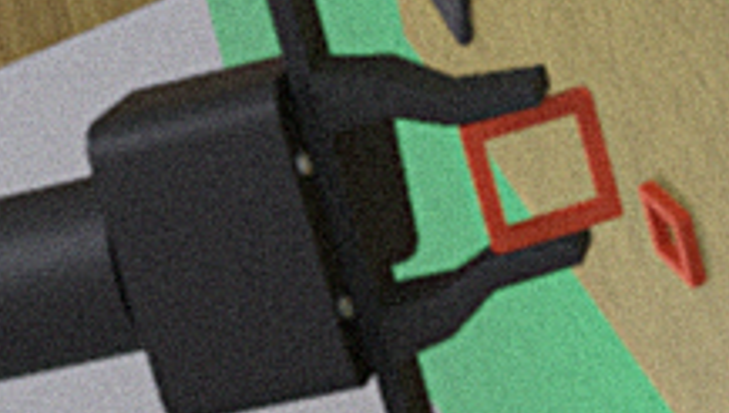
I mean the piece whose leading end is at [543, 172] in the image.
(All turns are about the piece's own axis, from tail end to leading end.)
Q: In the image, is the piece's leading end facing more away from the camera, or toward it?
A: Toward
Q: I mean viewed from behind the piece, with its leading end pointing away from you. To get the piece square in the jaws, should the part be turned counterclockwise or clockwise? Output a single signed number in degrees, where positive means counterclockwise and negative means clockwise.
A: 0
